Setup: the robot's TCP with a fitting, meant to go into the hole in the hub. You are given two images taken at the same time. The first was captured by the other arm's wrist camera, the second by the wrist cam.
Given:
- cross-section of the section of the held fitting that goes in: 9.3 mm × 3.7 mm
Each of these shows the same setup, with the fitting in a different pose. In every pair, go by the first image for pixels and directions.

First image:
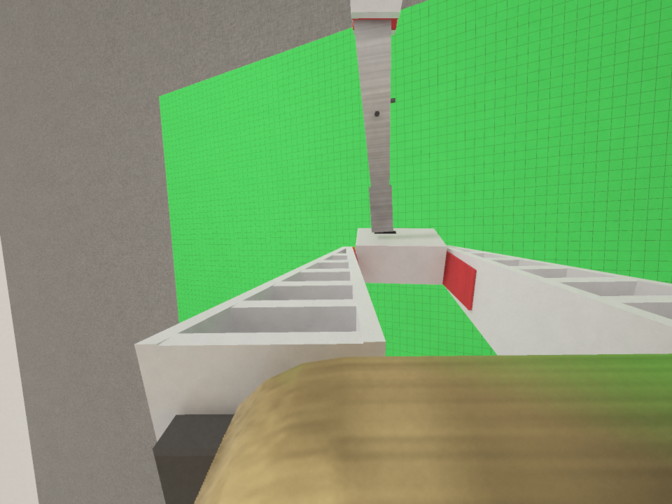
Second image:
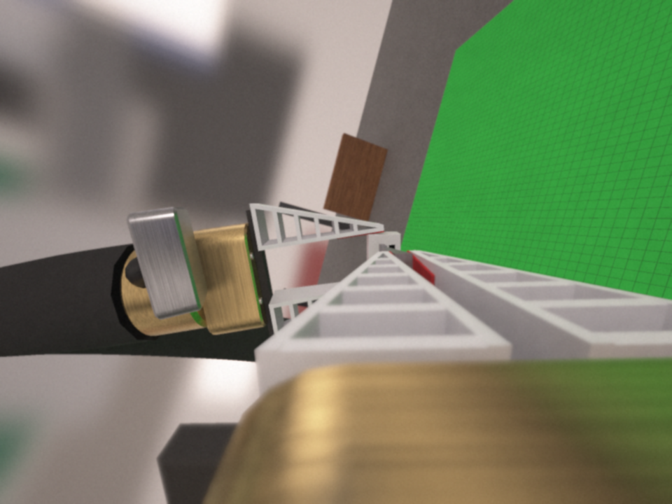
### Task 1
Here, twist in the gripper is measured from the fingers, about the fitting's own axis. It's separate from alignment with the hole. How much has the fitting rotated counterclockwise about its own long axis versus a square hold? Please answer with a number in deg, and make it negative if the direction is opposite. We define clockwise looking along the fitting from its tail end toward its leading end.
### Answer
0
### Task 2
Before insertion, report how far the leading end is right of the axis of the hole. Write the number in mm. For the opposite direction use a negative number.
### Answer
-1.3
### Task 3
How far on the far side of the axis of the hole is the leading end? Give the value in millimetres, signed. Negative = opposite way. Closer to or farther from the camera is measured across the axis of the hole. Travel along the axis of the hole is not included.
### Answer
-8.2
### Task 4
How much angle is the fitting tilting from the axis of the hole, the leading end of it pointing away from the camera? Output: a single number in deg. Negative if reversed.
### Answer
1
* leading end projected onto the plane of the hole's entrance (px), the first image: [381, 237]
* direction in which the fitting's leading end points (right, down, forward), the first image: [0.11, 0.92, 0.38]

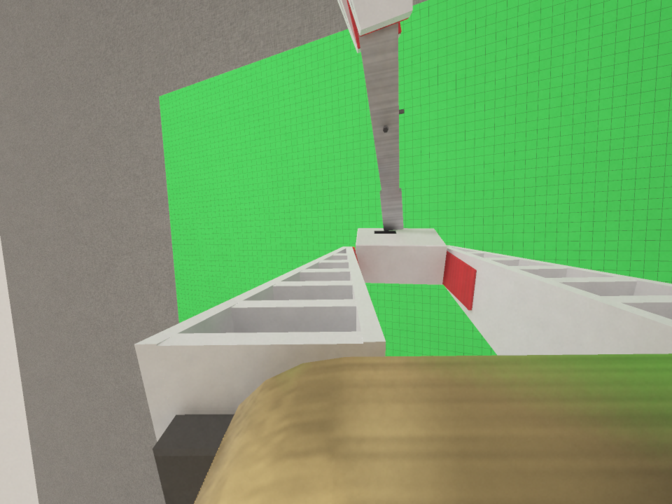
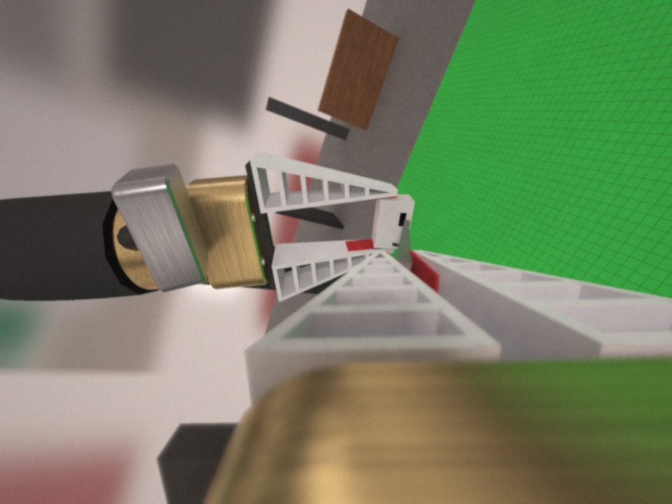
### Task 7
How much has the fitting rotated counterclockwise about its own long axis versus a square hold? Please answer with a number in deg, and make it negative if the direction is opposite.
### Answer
-10
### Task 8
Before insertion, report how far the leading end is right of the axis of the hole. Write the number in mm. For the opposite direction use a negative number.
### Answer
3.8
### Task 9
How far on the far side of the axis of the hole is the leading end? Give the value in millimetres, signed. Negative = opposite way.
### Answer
3.3
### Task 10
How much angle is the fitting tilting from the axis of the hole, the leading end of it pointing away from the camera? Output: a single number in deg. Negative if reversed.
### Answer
15
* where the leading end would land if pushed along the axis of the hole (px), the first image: [393, 230]
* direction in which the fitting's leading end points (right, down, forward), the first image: [0.19, 0.80, 0.57]

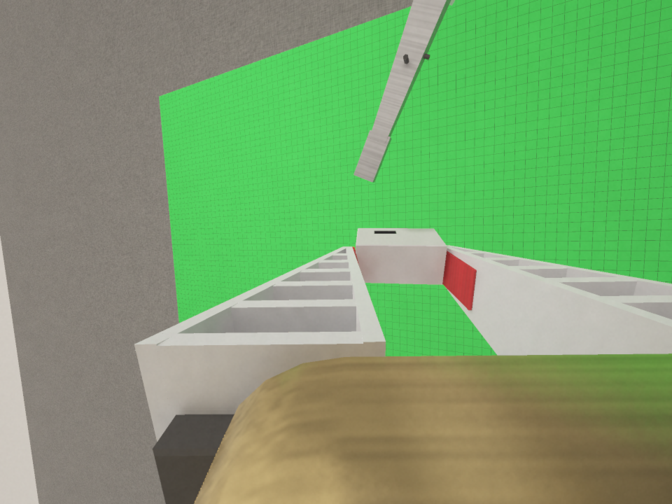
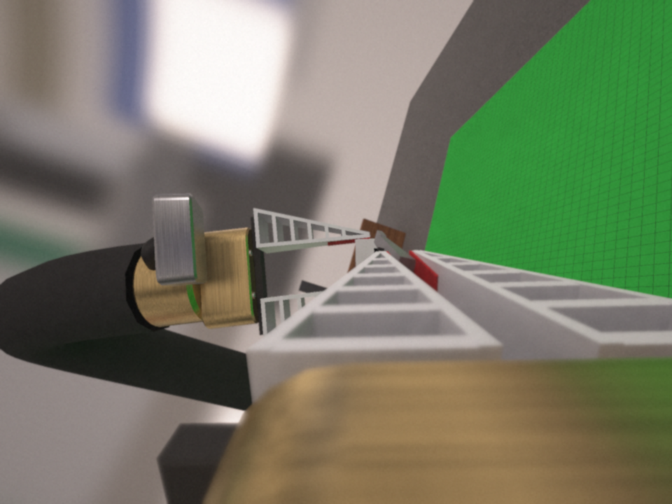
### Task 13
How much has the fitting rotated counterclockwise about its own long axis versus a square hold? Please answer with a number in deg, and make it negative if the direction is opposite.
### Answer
-16
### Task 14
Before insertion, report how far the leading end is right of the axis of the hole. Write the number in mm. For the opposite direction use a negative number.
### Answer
-10.0
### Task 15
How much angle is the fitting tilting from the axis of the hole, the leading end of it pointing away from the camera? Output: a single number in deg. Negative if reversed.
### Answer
-6
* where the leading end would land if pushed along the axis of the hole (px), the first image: [363, 232]
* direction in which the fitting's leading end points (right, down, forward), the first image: [-0.34, 0.89, 0.31]

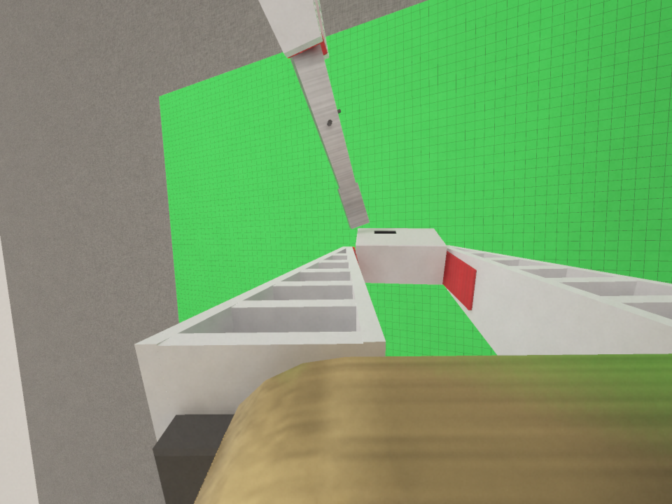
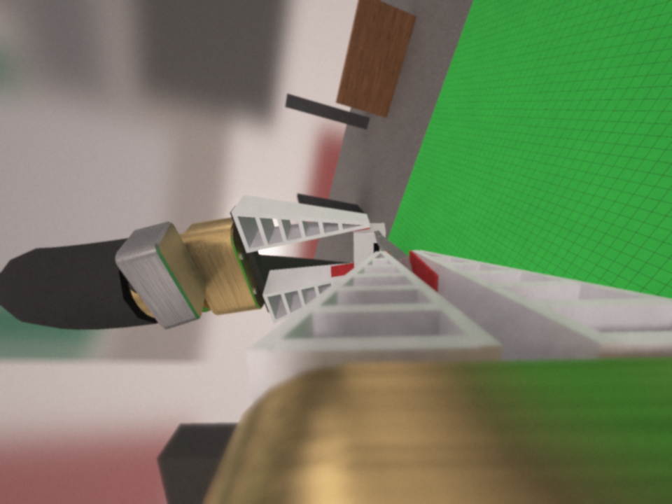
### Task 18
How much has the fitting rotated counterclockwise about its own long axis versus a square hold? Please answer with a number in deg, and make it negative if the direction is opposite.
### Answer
17
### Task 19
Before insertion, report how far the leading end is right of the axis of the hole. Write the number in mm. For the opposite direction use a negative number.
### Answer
-11.9
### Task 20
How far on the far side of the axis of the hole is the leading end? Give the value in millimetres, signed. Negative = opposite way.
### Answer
0.3
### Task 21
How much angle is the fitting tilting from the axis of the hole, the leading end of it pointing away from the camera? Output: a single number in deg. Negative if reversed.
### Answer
-5
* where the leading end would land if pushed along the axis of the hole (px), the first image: [359, 231]
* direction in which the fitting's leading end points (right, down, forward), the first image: [0.32, 0.92, 0.25]
